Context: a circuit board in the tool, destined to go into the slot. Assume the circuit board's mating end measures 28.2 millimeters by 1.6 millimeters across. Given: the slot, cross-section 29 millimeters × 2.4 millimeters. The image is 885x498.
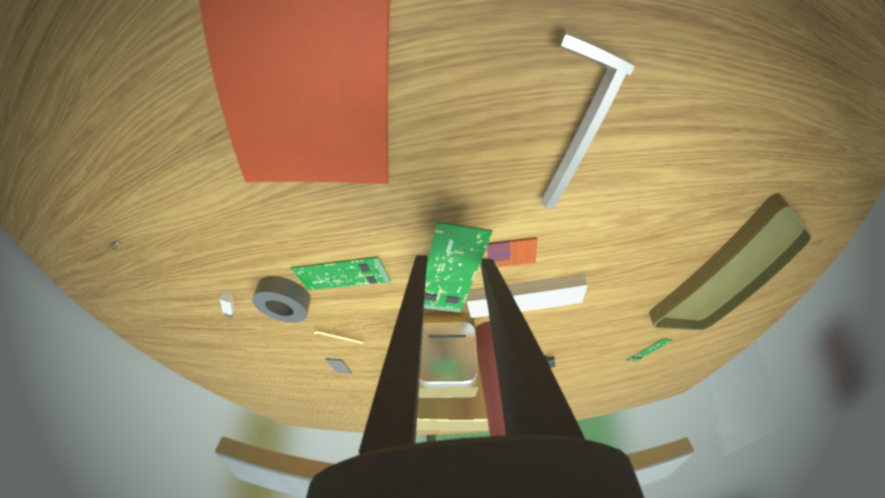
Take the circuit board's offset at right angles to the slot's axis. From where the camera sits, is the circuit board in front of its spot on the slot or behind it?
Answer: in front

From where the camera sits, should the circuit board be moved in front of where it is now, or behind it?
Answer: behind

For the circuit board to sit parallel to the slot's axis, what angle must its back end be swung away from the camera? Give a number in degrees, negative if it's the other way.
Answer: -6
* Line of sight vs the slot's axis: 25°
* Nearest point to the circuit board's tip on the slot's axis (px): [447, 305]

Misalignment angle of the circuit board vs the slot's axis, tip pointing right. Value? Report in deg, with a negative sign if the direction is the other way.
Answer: -11

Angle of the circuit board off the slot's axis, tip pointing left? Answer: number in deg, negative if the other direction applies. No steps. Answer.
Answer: 11

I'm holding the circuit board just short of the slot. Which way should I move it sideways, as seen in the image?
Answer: Right.

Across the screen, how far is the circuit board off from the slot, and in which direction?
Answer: 5.6 mm to the left
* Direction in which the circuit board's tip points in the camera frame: [-0.18, 0.70, 0.69]
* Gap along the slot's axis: 46.4 mm
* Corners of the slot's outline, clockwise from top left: [428, 334], [465, 334], [465, 337], [428, 337]
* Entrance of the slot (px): [446, 336]
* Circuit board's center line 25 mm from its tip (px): [446, 284]
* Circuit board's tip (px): [439, 309]
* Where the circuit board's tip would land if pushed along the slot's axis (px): [439, 339]
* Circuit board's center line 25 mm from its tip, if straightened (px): [438, 287]
